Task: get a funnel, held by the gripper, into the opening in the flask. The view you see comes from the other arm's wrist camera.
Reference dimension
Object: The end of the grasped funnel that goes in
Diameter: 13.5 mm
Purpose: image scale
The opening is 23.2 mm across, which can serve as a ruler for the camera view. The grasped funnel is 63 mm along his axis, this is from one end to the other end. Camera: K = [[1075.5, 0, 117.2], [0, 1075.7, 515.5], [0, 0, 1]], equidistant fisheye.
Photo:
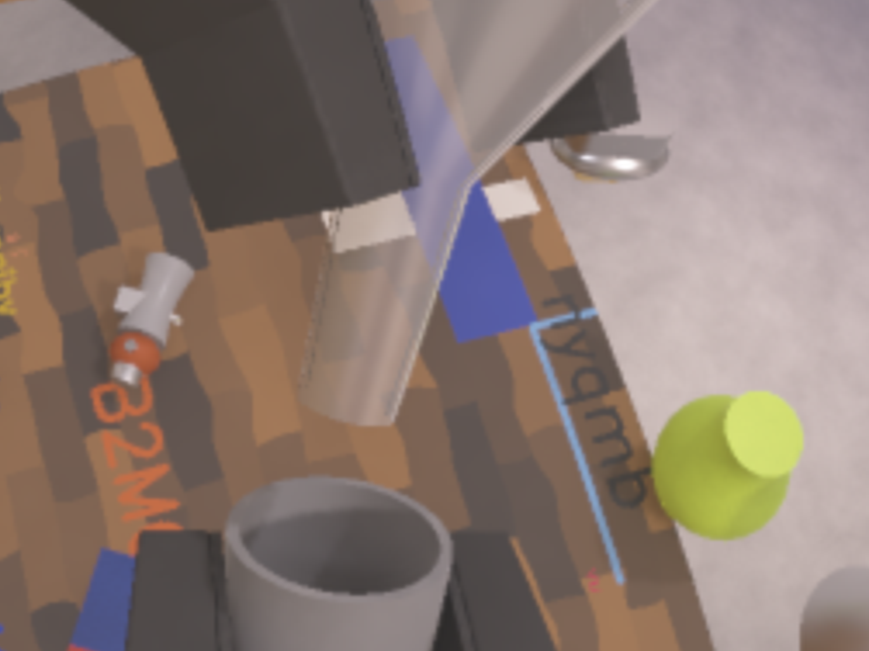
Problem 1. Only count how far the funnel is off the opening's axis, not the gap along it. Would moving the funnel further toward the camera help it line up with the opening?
Yes
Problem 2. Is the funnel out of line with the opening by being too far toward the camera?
No
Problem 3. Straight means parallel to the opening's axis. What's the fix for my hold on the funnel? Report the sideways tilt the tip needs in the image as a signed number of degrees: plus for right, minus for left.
8°
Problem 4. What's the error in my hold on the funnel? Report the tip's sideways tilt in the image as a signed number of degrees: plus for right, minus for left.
-8°
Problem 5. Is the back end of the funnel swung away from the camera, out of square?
Yes
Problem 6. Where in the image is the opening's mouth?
(340, 534)
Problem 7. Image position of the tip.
(345, 406)
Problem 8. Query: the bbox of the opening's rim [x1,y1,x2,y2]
[238, 482, 439, 594]
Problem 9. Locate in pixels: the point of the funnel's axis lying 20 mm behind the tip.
(391, 226)
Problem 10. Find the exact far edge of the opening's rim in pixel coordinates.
(346, 484)
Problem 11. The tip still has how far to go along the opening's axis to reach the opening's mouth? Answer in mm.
15.0 mm
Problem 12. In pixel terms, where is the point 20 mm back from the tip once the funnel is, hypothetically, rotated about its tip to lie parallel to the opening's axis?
(365, 227)
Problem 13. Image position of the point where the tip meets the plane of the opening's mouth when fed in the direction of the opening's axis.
(330, 524)
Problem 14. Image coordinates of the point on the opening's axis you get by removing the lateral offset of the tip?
(356, 414)
